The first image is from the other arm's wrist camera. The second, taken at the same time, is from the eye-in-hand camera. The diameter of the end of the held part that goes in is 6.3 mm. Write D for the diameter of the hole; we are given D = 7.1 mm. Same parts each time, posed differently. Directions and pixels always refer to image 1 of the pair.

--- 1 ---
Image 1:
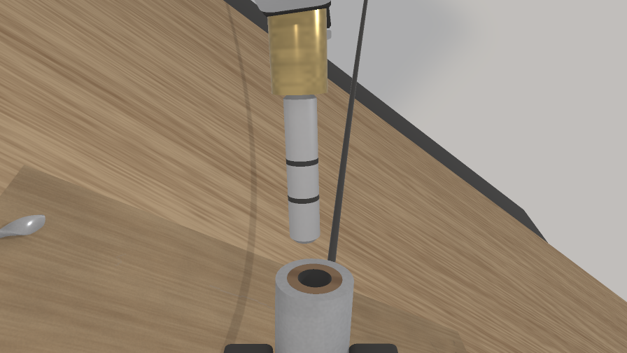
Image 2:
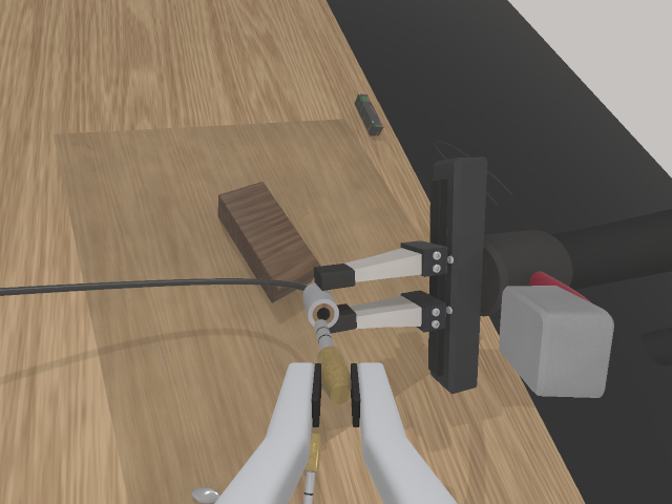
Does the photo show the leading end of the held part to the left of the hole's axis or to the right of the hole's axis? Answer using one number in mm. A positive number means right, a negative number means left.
-2.3
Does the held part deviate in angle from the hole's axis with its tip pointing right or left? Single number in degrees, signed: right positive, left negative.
3
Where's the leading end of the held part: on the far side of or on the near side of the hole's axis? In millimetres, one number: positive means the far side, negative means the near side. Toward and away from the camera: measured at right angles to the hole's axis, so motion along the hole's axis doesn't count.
2.7
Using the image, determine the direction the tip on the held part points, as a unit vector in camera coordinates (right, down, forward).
[0.03, 0.96, 0.28]

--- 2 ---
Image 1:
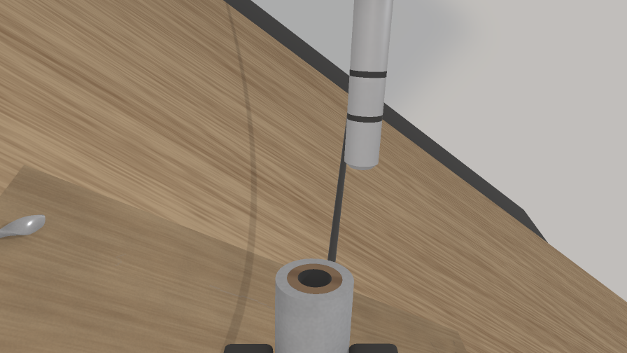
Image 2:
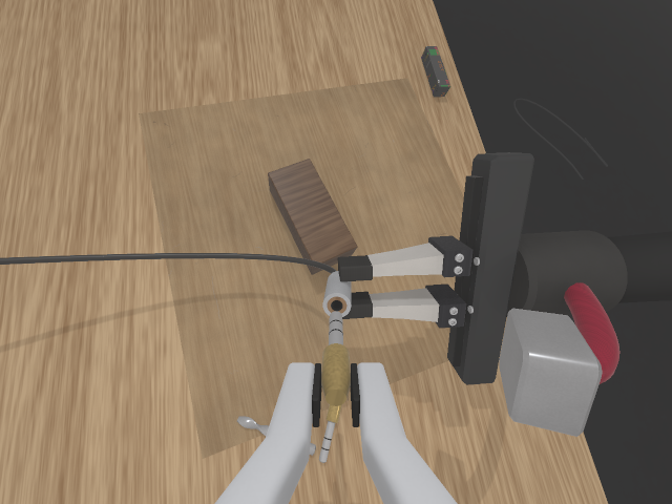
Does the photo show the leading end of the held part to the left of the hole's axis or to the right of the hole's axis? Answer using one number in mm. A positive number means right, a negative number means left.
7.9
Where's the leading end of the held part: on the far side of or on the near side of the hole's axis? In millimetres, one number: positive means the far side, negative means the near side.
-0.4
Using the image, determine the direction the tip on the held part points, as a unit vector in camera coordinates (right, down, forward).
[-0.03, 0.94, 0.34]

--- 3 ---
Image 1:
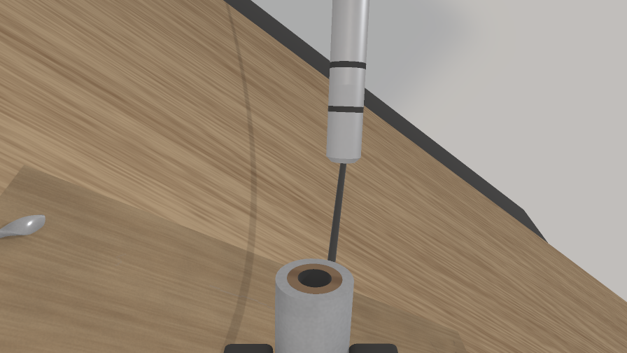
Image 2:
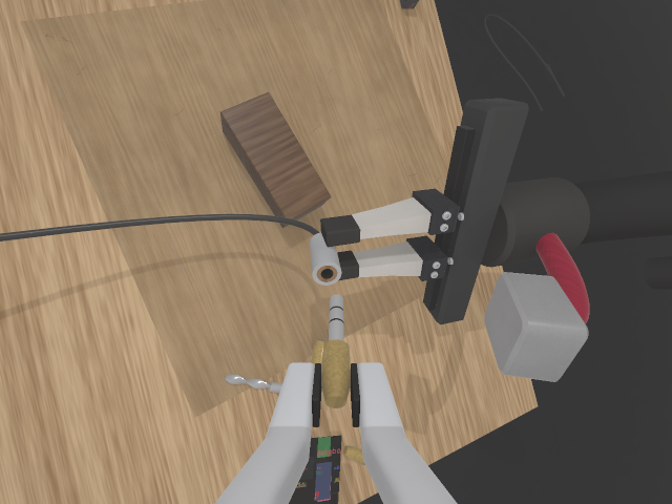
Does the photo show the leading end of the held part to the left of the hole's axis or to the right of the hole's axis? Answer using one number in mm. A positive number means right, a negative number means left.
4.5
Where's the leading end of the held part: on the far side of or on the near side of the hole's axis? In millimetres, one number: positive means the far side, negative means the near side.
-2.0
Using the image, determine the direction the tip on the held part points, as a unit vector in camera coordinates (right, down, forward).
[-0.04, 0.98, 0.17]
